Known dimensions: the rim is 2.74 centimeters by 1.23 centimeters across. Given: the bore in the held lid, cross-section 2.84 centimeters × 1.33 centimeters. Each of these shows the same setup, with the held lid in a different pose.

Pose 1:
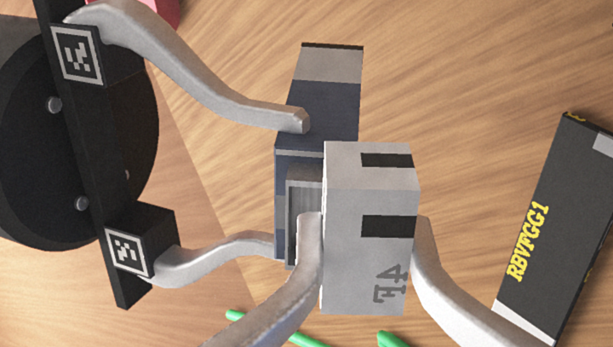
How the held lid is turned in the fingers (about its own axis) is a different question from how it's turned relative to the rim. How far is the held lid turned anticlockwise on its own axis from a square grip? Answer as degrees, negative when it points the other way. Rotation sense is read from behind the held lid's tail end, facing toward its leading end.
0
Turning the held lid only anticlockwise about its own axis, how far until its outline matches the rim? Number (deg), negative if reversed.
0
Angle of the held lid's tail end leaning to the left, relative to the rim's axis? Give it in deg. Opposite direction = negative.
-5
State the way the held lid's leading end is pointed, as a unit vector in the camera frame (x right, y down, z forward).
[0.00, -0.54, 0.84]
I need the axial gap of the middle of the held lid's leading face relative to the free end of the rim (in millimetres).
3 mm

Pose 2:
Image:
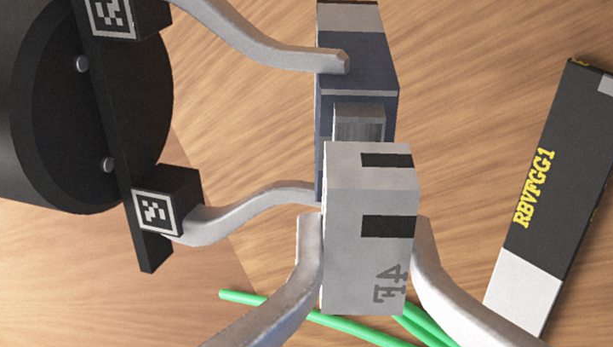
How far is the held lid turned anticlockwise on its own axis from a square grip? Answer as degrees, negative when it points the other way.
0
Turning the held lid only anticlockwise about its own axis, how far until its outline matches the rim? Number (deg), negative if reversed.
0
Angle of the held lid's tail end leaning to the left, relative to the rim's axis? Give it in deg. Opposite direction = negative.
0
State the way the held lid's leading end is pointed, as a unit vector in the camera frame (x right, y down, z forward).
[0.00, -0.54, 0.84]
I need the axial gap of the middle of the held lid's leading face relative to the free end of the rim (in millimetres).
17 mm
